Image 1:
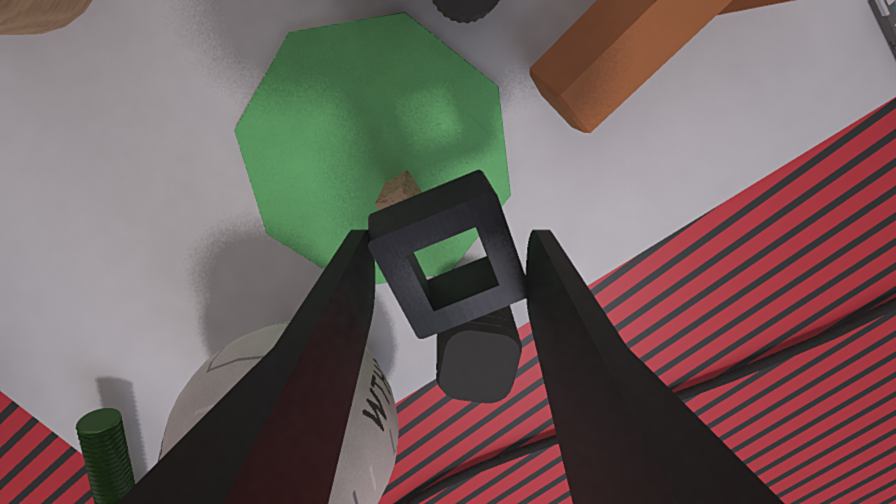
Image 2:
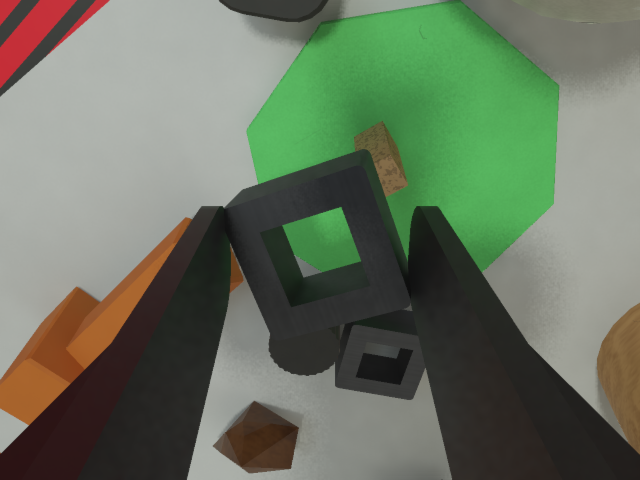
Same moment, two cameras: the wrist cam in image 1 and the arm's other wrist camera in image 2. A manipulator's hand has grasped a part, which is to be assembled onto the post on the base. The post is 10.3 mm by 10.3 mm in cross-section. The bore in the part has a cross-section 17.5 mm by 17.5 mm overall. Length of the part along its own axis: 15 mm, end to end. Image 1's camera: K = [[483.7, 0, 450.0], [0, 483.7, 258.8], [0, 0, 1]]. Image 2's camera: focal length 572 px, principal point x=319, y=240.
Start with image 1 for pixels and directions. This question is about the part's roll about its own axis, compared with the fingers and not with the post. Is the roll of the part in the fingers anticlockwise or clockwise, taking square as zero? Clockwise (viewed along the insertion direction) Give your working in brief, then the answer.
Across its leading end, its midline runs from x=391, y=263 to x=500, y=219
Square in the fingers, that would run from x=386, y=246 to x=502, y=237
So it's rolled about 21° anticlockwise
=> Anticlockwise
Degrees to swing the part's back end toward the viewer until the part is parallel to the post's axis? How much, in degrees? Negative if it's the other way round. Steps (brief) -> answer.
Leading end at x=445, y=241
10 mm back along its center line: x=451, y=260
If it were straight, that would be at x=446, y=255
The difference has a component of 4.7 px away from the viewer
At about 3.82 px/mm, that's 4.7 / 3.82 = 1.2 mm
Its back end leans asin(1.2 / 10) = 7° that way, so its leading end points toward the viewer
=> 7
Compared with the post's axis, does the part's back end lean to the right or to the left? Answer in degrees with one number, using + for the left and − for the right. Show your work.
Leading end at x=445, y=241
10 mm back along its center line: x=451, y=260
If it were straight, that would be at x=446, y=255
The difference has a component of 5.9 px to the right
At about 4.08 px/mm, that's 5.9 / 4.08 = 1.4 mm
Its back end leans asin(1.4 / 10) = 8° that way, so its leading end points to the left
=> -8
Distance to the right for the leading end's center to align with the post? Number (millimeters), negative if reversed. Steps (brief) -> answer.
Leading end at x=445, y=241, post at x=397, y=208
Gap along the axis ≈ 31.6 mm
Pushed straight on, it lands at x=444, y=209
Its miss has a component of 46.8 px to the right
Scale that way ≈ 3.1 px/mm
Offset = 46.8 / 3.1 = 15.1 mm
=> -15.1
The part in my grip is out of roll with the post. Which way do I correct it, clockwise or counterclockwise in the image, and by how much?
Counterclockwise, by 10°.
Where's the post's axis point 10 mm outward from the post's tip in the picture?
x=394, y=217
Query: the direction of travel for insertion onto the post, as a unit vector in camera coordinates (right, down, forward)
[-0.02, -0.37, 0.93]
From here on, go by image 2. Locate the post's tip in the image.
x=382, y=179
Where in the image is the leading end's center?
x=325, y=233
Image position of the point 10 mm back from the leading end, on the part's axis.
x=318, y=250
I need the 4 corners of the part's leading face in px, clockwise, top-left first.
x=237, y=190, x=368, y=146, x=412, y=275, x=287, y=309
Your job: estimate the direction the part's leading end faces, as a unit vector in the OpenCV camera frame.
[0.15, -0.36, 0.92]
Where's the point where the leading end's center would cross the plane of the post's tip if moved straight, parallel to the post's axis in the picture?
x=327, y=177
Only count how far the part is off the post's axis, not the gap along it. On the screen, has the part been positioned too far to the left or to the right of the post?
It has been positioned too far to the left.
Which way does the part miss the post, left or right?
left
